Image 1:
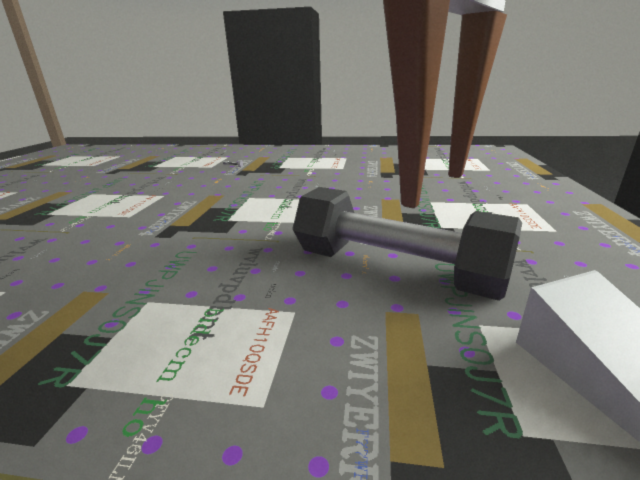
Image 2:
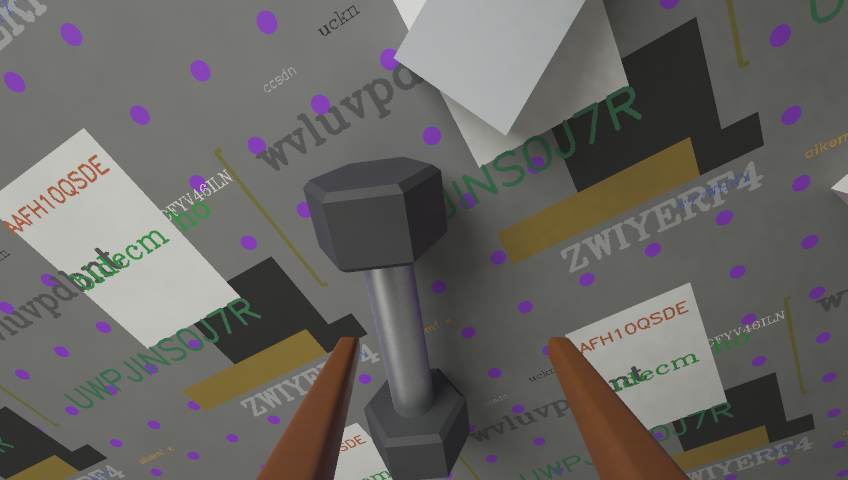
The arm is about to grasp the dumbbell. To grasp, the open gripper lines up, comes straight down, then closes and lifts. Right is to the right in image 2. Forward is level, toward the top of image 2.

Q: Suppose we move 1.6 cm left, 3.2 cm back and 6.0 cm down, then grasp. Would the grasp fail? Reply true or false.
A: false
